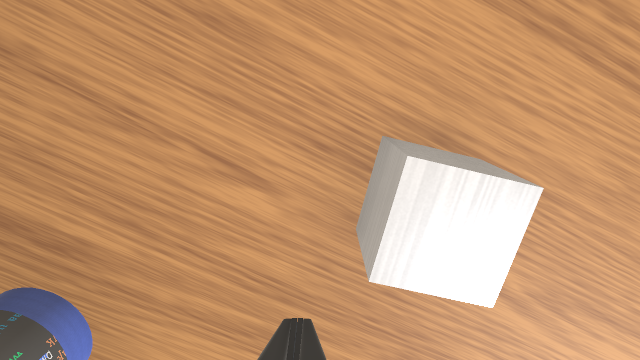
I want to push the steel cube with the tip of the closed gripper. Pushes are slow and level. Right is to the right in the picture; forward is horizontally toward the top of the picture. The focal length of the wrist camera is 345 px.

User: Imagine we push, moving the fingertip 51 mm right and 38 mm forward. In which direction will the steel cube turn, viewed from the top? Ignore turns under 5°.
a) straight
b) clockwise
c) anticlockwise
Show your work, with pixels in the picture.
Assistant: The push goes from (297, 322) to (429, 235).
In the picture, it goes mostly right.
The center of mass is at (431, 212). Projected to the push's height, it's at (421, 201).
The push's line passes below the center of mass.
Pushing right, below the center of mass, turns it counterclockwise.
Answer: c
